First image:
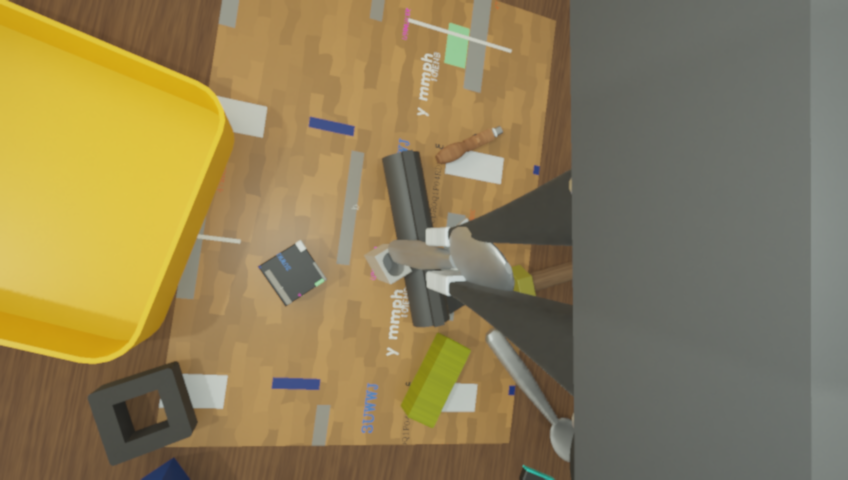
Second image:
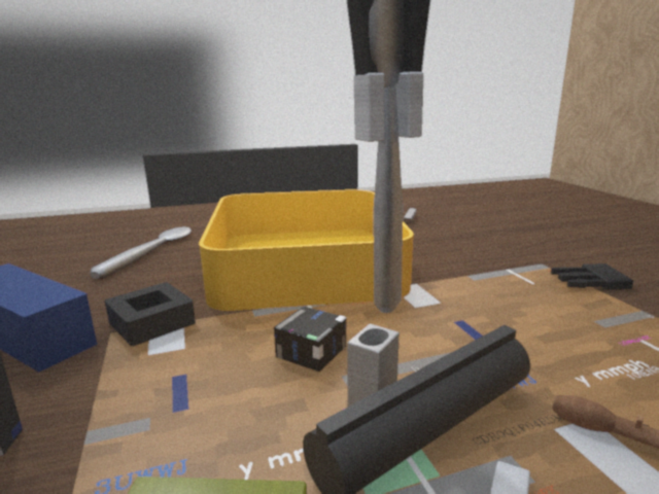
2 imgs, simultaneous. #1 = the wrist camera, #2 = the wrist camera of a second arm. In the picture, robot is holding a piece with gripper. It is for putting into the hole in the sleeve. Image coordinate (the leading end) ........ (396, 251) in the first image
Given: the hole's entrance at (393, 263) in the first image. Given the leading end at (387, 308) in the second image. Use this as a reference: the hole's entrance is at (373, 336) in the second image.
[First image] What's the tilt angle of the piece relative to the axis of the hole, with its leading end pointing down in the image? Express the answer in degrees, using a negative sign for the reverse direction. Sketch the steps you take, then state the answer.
Leading end at (396, 251)
50 mm back along its center line: (421, 255)
If it were straight, that would be at (421, 252)
The difference has a component of 2.4 px down in the image
At about 2.07 px/mm, that's 2.4 / 2.07 = 1.2 mm
Its back end leans asin(1.2 / 50) = 1° that way, so its leading end points up in the image
Answer: -1

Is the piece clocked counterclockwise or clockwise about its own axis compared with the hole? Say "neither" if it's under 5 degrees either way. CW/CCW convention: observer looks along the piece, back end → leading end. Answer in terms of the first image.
neither

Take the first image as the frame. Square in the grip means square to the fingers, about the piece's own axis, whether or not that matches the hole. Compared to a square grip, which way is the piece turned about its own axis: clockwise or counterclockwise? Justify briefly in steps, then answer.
Across its leading end, its midline runs from (393, 245) to (399, 258)
Square in the fingers, that would run from (396, 244) to (396, 258)
So it's rolled about 26° counterclockwise
Answer: Counterclockwise

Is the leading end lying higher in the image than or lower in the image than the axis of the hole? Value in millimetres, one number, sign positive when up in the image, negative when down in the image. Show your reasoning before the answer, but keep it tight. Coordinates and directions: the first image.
Leading end at (396, 251), hole at (393, 263)
Gap along the axis ≈ 11.7 mm
Pushed straight in, it lands at (391, 251)
Its miss has a component of 12.7 px up in the image
Scale that way ≈ 1.61 px/mm
Offset = 12.7 / 1.61 = 7.9 mm
Answer: 7.9

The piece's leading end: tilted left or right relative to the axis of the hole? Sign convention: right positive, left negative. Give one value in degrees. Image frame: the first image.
0

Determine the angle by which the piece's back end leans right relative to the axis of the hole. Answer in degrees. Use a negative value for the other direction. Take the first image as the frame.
0
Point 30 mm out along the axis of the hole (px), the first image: (406, 266)
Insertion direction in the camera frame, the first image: [-0.31, 0.01, 0.95]
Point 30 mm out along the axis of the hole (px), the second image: (375, 275)
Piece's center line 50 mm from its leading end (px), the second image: (388, 201)
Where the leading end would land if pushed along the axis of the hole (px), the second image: (387, 331)

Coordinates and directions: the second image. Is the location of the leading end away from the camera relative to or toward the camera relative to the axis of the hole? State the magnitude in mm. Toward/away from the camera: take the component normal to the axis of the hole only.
Away, 5.3 mm

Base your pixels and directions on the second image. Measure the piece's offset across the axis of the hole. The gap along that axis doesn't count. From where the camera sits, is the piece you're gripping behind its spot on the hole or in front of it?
Behind

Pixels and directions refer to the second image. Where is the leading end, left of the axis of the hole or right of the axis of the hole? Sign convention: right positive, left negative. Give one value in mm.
6.0

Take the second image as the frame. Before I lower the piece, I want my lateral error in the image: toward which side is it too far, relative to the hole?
The right.
